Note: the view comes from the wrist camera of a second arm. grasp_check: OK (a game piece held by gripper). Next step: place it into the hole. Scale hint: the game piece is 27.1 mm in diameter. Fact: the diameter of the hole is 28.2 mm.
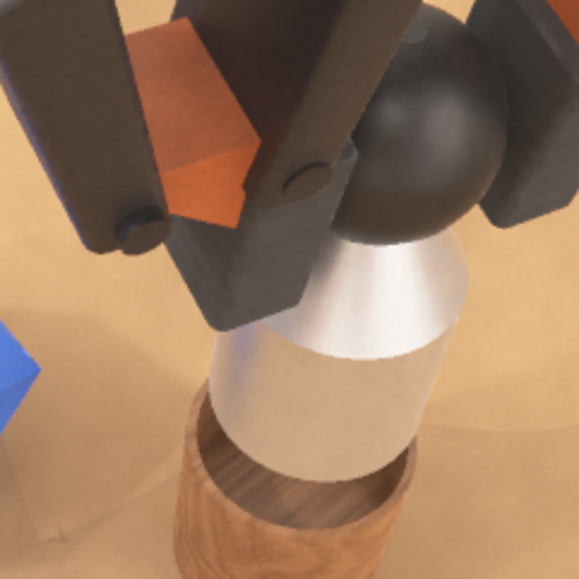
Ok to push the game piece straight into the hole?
Yes. It's lined up and straight, so push it straight in.

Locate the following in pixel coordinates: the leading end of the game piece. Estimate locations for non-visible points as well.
(315, 391)

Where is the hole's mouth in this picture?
(302, 436)

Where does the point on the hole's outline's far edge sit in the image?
(323, 354)

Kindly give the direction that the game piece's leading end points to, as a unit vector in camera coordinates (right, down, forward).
[-0.08, 0.57, 0.82]

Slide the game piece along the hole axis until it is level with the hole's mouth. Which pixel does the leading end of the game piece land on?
(304, 435)

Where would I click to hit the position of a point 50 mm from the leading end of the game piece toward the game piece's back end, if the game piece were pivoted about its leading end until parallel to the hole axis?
(389, 103)
